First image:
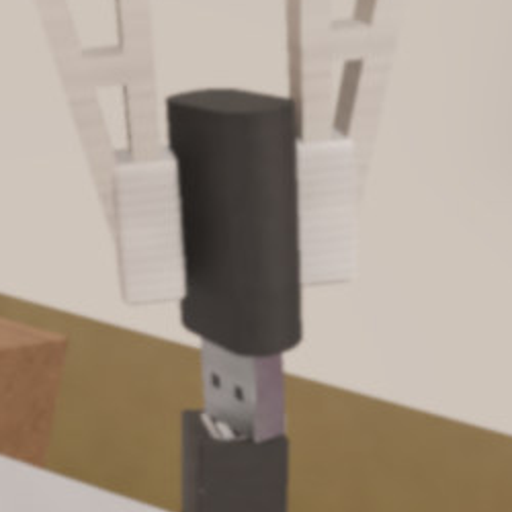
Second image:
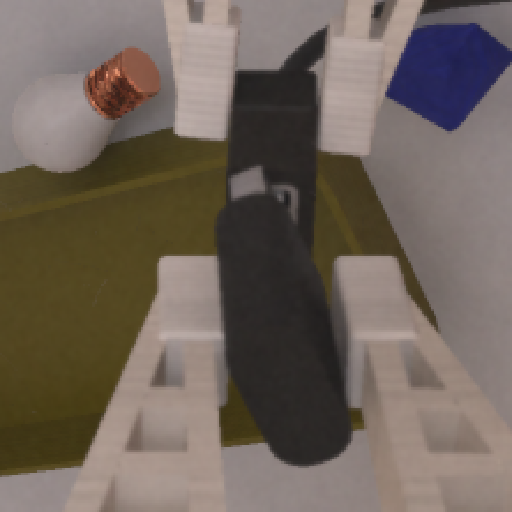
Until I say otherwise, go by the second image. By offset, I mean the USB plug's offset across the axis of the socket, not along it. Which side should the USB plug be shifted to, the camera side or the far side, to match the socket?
The far side, 4.0 mm.

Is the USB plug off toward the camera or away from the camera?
toward the camera

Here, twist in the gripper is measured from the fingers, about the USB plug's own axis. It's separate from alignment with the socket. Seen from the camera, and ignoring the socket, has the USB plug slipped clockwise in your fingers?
No

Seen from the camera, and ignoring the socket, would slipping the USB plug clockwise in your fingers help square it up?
Yes

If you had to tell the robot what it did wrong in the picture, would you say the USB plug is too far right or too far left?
I'd say it's too far left.

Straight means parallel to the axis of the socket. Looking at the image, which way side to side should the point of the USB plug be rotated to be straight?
Right

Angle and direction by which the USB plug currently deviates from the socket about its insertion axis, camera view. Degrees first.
24° counterclockwise

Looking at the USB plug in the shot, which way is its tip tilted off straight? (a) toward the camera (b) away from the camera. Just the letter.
b
